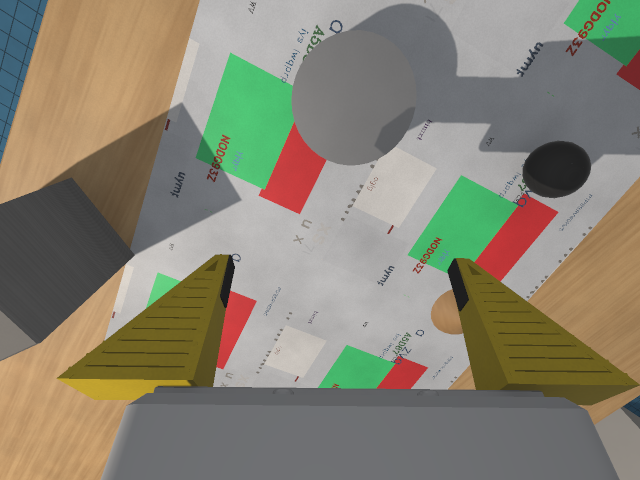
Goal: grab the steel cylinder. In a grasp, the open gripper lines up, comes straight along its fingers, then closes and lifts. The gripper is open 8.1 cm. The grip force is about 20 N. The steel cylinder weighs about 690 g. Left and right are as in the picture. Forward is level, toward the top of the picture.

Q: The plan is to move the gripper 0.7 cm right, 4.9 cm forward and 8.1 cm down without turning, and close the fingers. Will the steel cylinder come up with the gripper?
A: Yes.

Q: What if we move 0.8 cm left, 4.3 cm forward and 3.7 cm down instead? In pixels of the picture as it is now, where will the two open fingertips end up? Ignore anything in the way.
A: (222, 127) and (415, 131)

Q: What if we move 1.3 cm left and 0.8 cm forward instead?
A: (194, 240) and (417, 244)

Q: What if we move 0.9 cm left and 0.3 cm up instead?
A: (207, 264) and (429, 268)

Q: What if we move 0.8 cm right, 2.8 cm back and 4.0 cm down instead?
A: (272, 271) and (429, 273)
